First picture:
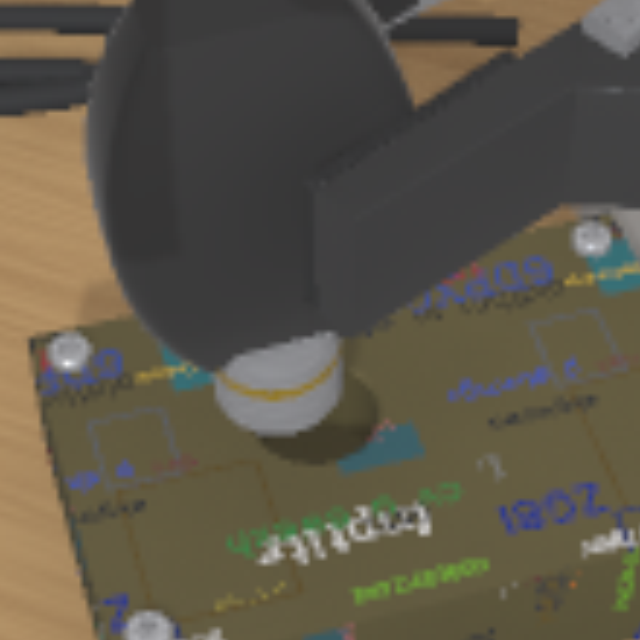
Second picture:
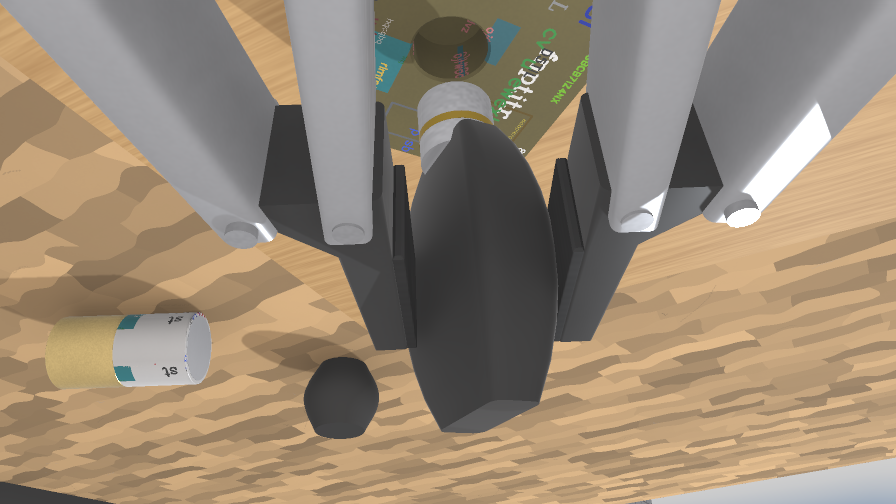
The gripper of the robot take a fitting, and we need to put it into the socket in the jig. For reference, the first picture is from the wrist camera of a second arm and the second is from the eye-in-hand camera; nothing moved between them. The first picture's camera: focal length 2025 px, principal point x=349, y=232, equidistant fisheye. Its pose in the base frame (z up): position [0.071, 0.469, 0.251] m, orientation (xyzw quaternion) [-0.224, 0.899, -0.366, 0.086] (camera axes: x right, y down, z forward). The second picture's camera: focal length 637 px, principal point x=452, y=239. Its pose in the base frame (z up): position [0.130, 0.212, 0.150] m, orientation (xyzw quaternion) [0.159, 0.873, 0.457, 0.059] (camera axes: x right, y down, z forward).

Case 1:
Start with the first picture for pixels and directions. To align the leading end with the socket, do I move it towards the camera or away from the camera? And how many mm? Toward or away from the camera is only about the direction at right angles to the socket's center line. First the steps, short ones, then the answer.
The first picture: leading end at x=279, y=383, socket at x=314, y=410
The second picture: leading end at x=453, y=106, socket at x=450, y=50
Let g be the gap along the axis, d the offset away from the first picture's camera, and s the offset to the right in the first picture
s ≈ -5.0 mm
In the first picture it looks 3.7 mm out along the axis: 0.63 g + 0.78 d + 0.01 s = 3.7
In the second picture it looks 12.8 mm out along the axis: 0.62 g - 0.54 d - 0.56 s = 12.8
Solving: g = 11.9 mm, d = -4.8 mm
Final answer: 4.8 mm away

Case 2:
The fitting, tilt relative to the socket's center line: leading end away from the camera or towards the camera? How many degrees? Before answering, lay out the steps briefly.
Leading end at x=279, y=383
50 mm back along its center line: x=253, y=144
If it were straight, that would be at x=272, y=115
The difference has a component of 26.6 px towards the camera
At about 5.7 px/mm, that's 26.6 / 5.7 = 4.7 mm
Its back end leans asin(4.7 / 50) = 5° that way, so its leading end points away from the camera
Final answer: 5° away

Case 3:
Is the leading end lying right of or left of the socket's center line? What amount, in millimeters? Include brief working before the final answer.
Leading end at x=279, y=383, socket at x=314, y=410
Gap along the axis ≈ 11.9 mm
Pushed straight in, it lands at x=280, y=437
Its miss has a component of 34.7 px left
Scale that way ≈ 6.98 px/mm
Offset = 34.7 / 6.98 = 5.0 mm
Final answer: 5.0 mm left

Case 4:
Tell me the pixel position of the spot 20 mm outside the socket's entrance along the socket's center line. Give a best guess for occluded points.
x=314, y=318

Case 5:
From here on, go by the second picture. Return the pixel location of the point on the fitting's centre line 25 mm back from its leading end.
x=463, y=192

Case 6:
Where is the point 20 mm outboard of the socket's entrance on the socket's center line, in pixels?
x=454, y=108

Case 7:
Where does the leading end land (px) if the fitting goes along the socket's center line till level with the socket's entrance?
x=451, y=73

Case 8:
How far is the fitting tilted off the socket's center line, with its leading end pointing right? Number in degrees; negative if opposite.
-2

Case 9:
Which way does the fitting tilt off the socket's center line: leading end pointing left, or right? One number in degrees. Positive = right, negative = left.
-2
